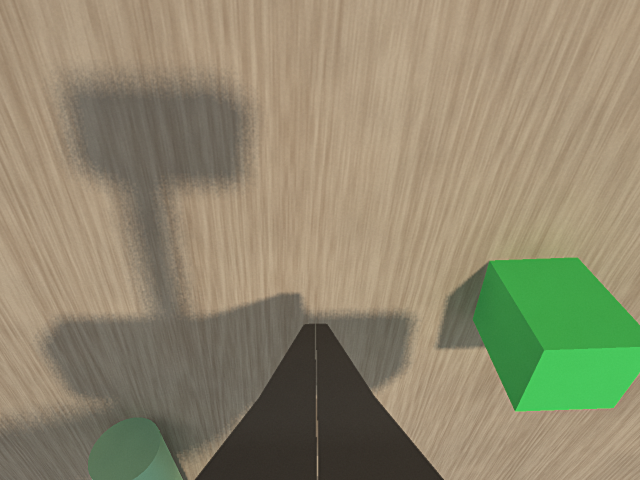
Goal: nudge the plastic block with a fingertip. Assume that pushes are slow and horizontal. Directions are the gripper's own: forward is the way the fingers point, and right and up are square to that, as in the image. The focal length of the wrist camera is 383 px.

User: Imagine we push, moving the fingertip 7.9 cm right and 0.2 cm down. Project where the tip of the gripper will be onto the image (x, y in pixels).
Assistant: (552, 327)

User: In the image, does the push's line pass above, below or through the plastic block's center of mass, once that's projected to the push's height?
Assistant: Above it

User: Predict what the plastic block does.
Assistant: It slides, and turns clockwise by about 25° (seen from above).

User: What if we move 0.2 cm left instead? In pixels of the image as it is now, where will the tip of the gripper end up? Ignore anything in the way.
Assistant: (308, 327)

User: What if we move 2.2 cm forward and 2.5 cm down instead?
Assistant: (315, 327)

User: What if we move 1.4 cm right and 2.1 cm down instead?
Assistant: (354, 366)

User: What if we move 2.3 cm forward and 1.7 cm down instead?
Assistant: (314, 313)

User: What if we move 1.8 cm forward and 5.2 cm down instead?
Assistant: (316, 375)

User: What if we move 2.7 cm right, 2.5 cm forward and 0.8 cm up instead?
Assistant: (388, 260)
